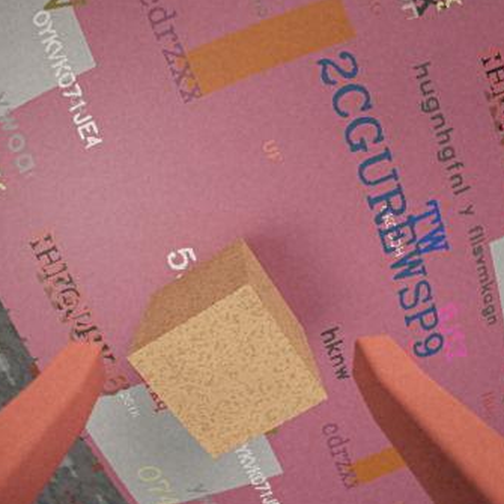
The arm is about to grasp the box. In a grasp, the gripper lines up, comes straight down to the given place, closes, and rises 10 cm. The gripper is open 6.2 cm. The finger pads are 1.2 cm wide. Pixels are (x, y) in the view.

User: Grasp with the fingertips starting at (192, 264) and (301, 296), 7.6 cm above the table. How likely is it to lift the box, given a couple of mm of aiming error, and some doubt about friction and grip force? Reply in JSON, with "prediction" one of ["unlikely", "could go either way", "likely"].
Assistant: {"prediction": "unlikely"}
